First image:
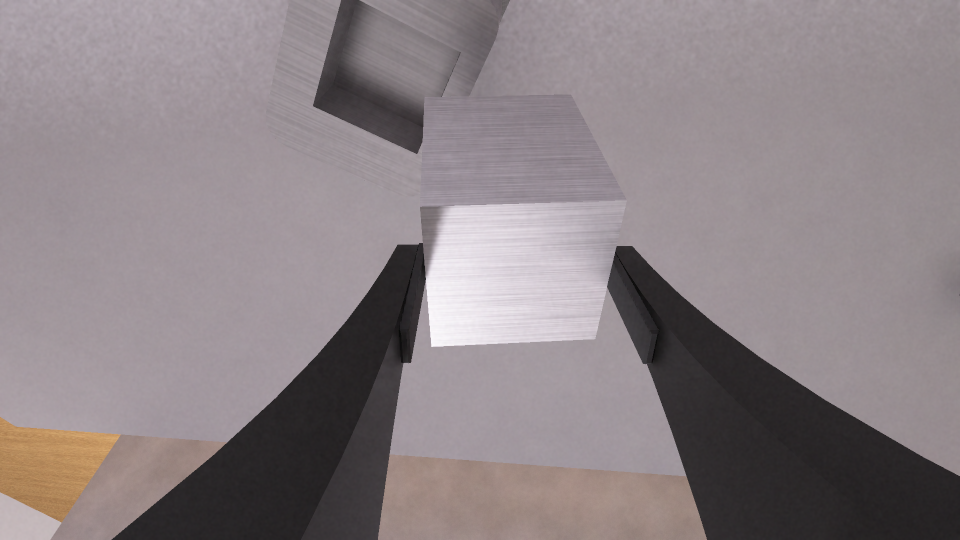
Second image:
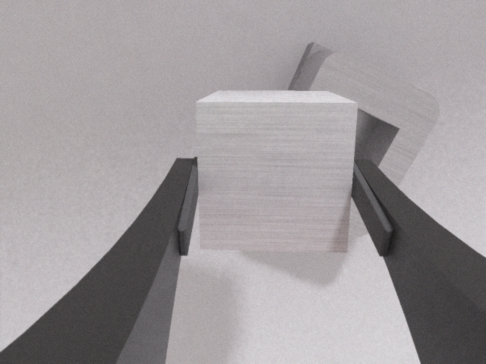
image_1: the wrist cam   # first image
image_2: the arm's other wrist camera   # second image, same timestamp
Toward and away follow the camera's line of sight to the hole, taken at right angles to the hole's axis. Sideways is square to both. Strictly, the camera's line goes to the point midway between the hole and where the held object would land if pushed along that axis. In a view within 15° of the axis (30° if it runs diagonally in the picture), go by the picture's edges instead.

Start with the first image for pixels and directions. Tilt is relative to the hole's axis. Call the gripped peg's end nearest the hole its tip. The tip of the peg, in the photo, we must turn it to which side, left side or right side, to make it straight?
right

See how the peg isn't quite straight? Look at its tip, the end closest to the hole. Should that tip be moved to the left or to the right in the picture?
Right

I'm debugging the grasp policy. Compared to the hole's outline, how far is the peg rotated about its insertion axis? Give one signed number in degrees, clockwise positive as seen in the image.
-25°

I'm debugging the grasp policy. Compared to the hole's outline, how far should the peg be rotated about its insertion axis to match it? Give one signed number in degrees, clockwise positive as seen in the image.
25°

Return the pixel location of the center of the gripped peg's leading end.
[496, 161]

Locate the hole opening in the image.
[383, 80]

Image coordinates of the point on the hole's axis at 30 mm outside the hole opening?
[360, 113]

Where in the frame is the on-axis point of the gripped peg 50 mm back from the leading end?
[517, 275]

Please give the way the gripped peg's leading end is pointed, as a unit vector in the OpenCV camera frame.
[-0.07, -0.65, 0.76]

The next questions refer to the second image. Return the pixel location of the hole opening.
[343, 149]

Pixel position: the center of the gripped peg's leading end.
[271, 143]

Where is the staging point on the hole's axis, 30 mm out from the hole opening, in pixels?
[367, 167]

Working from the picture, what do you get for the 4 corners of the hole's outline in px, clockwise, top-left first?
[327, 93], [399, 128], [358, 201], [288, 170]

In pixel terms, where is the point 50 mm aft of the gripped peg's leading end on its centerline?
[274, 178]

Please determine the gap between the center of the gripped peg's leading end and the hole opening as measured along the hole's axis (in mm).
34.7 mm

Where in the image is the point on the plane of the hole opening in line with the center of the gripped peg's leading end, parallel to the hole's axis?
[260, 126]

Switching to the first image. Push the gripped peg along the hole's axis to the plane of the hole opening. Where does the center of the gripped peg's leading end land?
[501, 117]

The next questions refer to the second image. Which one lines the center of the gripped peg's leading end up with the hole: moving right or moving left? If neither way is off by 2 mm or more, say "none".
Right

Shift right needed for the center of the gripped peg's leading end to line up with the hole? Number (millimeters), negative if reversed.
39.6
